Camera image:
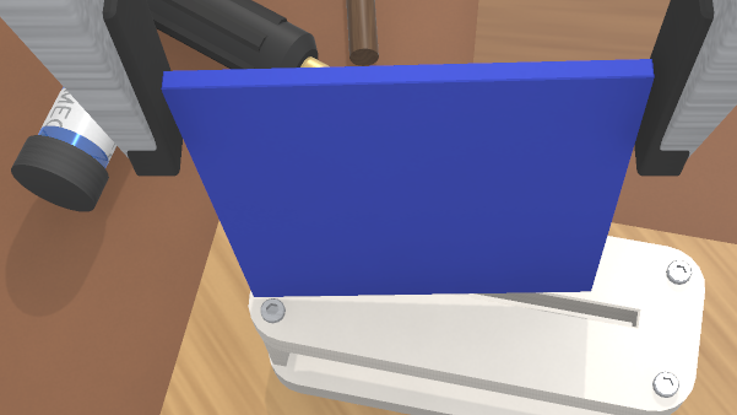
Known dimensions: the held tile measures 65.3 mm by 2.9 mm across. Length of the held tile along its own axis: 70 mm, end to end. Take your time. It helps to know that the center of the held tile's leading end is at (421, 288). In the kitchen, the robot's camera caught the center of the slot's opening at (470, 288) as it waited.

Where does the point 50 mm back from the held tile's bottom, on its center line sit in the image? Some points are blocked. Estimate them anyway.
(411, 153)

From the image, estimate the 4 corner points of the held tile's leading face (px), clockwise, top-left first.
(254, 283), (589, 278), (590, 292), (254, 297)

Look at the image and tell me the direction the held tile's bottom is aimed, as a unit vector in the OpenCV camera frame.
[0.04, 0.40, 0.92]

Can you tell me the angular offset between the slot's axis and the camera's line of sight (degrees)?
22.8°

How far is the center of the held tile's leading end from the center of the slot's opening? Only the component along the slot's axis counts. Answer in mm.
2.5 mm

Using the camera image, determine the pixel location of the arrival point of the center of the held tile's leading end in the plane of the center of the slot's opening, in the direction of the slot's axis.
(421, 292)

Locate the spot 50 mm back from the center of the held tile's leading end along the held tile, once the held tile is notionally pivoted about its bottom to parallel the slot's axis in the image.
(419, 158)

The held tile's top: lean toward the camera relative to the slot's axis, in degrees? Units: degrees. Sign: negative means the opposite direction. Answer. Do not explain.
-1.0

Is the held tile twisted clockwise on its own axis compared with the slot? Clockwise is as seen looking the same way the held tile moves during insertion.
no

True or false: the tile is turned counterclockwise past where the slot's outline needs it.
True

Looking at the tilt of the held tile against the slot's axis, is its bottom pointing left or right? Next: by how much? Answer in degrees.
right, 1.5°

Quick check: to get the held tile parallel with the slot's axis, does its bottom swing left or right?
left

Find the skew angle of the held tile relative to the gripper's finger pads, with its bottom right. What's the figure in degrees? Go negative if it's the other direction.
2.4

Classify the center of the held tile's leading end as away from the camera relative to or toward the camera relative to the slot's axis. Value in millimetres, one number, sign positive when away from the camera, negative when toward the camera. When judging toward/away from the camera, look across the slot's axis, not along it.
-1.5

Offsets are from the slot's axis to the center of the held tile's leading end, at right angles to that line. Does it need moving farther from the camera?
Yes.

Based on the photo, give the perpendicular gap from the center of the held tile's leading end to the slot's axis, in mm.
9.7 mm
